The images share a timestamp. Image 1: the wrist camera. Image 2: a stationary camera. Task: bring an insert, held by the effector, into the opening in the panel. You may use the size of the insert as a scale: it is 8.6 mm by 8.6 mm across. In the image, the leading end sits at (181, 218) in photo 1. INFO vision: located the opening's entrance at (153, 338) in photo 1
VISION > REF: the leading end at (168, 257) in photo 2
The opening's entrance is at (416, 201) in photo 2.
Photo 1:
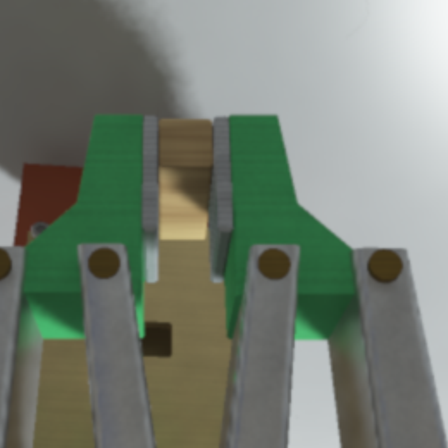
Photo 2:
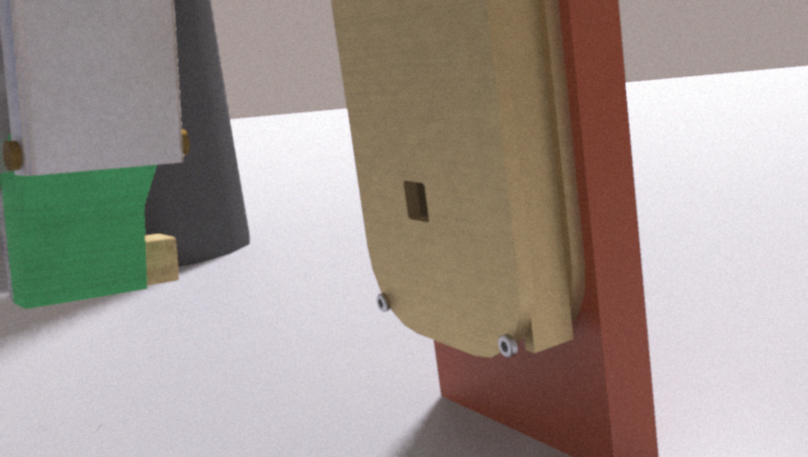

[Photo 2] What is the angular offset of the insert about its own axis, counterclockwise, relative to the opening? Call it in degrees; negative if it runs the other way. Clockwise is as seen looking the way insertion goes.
1
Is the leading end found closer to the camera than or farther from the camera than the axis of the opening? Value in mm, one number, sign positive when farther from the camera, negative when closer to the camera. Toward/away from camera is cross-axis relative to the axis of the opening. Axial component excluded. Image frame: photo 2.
0
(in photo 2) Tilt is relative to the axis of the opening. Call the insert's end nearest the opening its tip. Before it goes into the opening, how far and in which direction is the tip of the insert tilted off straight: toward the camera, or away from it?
7° away from the camera
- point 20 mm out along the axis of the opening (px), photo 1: (161, 302)
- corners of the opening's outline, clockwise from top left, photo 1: (135, 320), (172, 322), (172, 357), (133, 355)
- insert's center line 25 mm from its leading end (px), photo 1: (185, 151)
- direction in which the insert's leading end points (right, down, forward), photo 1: [0.02, 0.47, 0.88]
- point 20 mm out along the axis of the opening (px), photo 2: (337, 220)
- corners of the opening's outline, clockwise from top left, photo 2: (402, 180), (424, 182), (429, 223), (408, 218)
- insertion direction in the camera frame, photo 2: [0.84, -0.22, 0.49]
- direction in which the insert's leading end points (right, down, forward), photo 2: [0.80, -0.12, 0.59]
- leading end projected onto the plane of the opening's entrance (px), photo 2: (415, 196)
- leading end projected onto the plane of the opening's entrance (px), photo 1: (153, 343)
